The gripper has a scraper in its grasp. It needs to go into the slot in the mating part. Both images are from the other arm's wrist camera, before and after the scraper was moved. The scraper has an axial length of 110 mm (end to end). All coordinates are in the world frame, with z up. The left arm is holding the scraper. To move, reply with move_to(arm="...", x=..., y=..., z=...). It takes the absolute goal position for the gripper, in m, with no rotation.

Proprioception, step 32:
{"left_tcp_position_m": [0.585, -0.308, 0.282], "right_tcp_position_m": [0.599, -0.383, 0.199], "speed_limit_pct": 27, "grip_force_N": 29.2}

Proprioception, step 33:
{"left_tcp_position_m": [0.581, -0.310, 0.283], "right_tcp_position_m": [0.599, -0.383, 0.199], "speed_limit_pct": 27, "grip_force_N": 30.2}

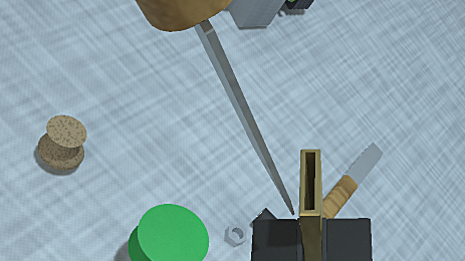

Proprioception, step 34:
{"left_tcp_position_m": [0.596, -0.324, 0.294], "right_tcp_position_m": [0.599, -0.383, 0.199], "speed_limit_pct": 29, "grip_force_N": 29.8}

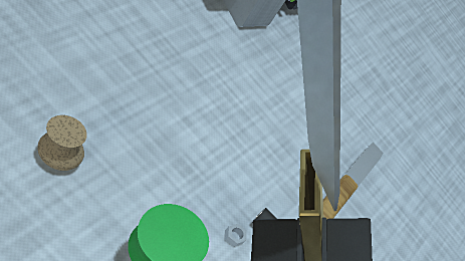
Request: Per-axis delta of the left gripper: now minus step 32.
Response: [0.011, -0.016, 0.012]
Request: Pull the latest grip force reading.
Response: 29.8 N
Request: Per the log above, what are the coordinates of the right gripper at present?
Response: [0.599, -0.383, 0.199]
